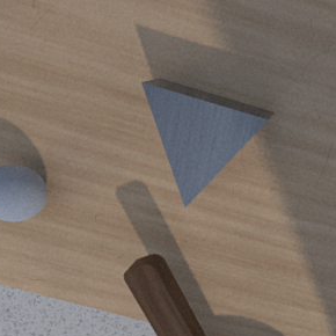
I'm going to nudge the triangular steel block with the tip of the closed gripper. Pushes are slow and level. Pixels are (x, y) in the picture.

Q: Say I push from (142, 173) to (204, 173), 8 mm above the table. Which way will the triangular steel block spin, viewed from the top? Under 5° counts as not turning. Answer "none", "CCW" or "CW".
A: CCW
